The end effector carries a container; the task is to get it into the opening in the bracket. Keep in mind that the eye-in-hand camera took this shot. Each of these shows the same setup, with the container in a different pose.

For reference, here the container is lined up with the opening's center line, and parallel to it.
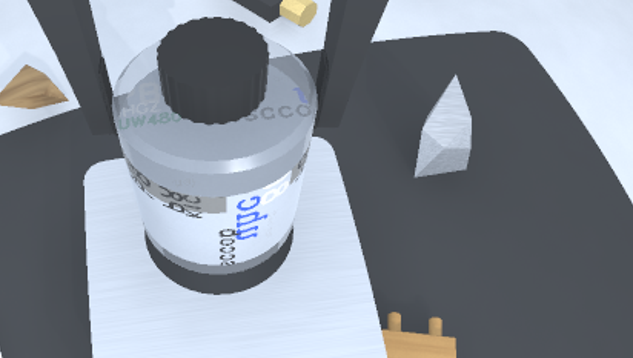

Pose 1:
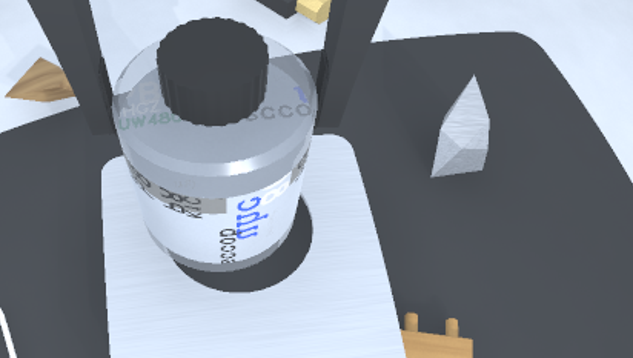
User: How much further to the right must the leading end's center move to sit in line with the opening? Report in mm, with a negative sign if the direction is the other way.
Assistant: 6

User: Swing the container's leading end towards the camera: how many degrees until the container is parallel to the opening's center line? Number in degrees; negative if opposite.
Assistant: 0.9

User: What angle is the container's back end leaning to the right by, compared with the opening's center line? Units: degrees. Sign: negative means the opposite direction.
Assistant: -0.2

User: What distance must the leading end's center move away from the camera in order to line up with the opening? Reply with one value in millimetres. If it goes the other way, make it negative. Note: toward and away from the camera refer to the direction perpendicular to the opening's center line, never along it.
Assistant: -1

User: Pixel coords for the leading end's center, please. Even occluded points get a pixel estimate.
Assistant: [219, 205]

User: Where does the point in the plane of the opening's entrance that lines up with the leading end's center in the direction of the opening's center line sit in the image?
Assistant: [219, 220]

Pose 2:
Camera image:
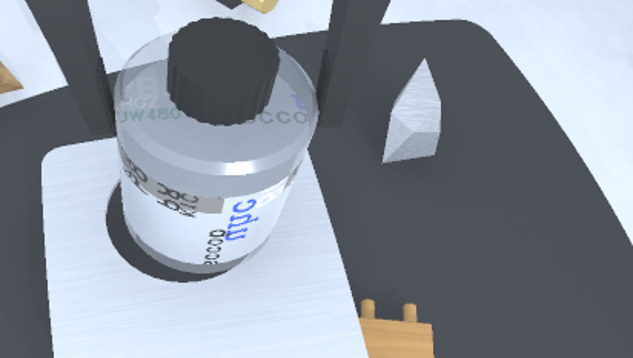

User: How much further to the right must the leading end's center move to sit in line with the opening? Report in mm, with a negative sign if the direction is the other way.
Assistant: -5

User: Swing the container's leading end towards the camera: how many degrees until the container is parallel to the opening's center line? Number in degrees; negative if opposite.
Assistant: 0.9

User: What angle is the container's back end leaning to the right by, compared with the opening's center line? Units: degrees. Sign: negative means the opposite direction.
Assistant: 3.0

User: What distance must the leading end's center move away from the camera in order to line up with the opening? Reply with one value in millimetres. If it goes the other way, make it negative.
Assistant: -1

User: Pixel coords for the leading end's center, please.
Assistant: [199, 206]

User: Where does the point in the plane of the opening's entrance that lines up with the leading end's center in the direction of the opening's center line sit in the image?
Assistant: [199, 209]

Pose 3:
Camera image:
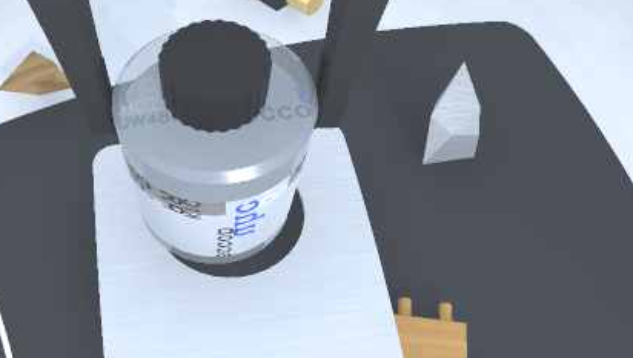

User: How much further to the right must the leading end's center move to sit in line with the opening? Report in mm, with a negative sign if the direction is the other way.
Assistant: 5

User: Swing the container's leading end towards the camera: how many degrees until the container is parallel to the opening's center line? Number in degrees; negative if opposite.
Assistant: 5.6

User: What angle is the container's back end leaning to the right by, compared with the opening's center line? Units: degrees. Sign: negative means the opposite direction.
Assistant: 1.4

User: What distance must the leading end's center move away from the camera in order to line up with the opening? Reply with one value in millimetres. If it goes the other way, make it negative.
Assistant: 0

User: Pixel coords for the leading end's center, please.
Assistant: [214, 195]

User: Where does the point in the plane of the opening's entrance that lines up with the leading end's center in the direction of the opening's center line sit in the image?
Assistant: [215, 208]

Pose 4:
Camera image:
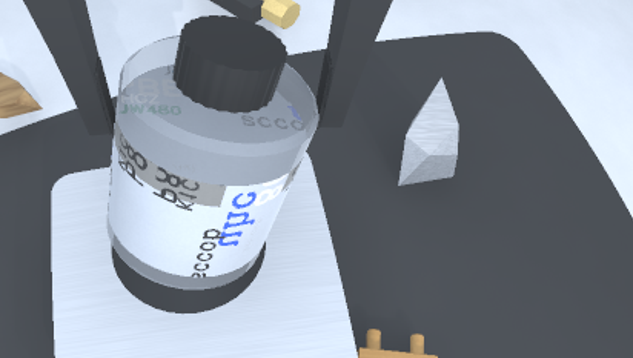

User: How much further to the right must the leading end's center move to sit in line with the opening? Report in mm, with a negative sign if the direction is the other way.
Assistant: 0

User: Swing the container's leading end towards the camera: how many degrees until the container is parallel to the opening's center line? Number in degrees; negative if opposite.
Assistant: -8.9

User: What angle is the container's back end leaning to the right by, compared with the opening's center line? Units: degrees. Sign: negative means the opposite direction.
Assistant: 14.5

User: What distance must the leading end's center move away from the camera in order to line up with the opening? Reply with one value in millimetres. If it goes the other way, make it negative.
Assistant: 0

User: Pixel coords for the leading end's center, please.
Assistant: [184, 228]

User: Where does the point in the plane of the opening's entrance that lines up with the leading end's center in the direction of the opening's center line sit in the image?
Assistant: [186, 240]
